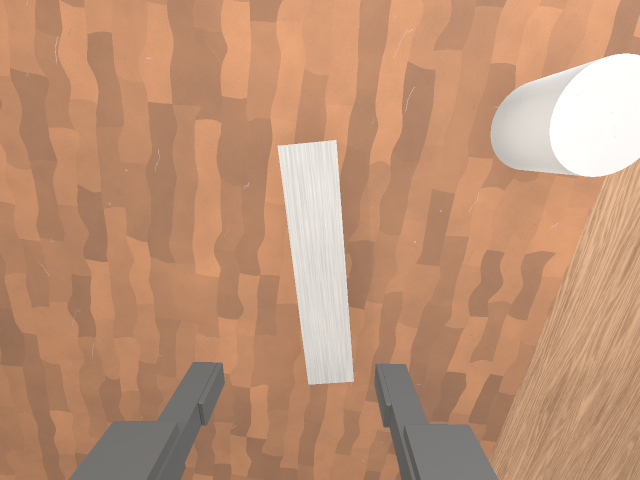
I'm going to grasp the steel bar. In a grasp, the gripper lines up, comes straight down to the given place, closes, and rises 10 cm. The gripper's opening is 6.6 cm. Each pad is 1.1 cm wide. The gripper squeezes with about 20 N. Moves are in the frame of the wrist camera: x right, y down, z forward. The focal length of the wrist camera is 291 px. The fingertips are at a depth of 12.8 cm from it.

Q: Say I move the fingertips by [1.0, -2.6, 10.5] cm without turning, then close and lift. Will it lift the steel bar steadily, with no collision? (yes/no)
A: yes
